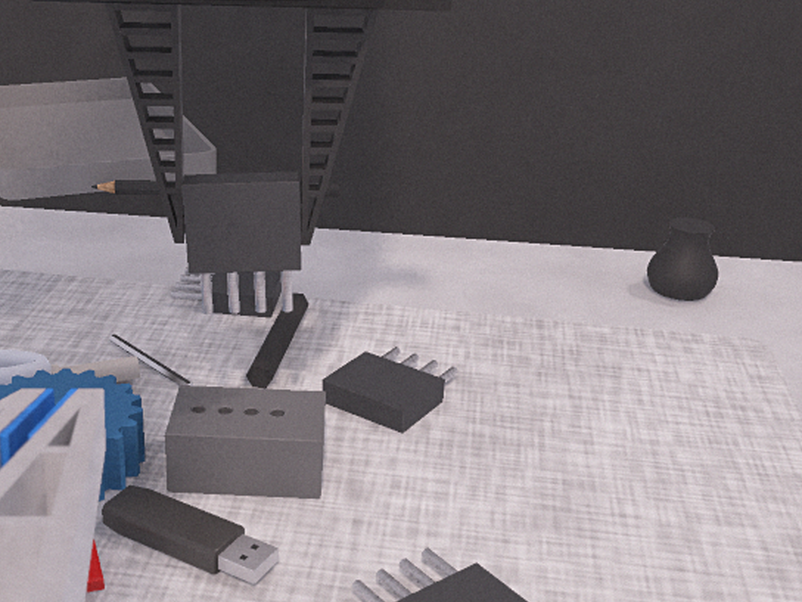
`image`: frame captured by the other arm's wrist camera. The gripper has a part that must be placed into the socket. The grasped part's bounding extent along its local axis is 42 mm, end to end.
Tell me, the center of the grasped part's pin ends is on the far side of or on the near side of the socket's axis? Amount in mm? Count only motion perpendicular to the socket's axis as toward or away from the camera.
Far side, 11.9 mm
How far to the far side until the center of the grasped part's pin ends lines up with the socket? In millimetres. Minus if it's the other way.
-11.9
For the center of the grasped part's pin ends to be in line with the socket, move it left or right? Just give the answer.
Left
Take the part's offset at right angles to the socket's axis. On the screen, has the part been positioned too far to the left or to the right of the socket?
It has been positioned too far to the right.
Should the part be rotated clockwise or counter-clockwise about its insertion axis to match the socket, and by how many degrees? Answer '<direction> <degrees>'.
clockwise 4.2
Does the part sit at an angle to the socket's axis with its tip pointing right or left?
Right
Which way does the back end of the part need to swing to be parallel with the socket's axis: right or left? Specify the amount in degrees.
Right, 2.6°
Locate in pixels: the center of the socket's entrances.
[238, 410]
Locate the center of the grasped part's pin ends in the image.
[247, 310]
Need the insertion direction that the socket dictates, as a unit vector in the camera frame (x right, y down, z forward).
[-0.03, 0.88, 0.47]
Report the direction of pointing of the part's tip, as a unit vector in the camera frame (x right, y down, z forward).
[0.02, 0.88, 0.47]
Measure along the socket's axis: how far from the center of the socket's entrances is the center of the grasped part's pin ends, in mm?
27.8 mm
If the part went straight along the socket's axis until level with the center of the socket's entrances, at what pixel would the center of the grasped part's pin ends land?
[247, 390]
